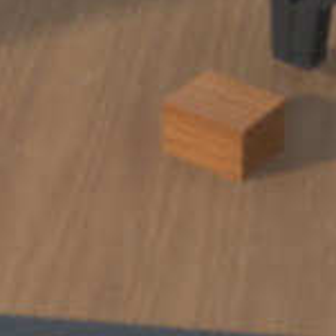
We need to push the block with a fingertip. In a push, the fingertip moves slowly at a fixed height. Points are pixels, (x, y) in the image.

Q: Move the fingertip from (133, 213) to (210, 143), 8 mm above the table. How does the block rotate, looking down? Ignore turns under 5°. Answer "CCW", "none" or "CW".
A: none
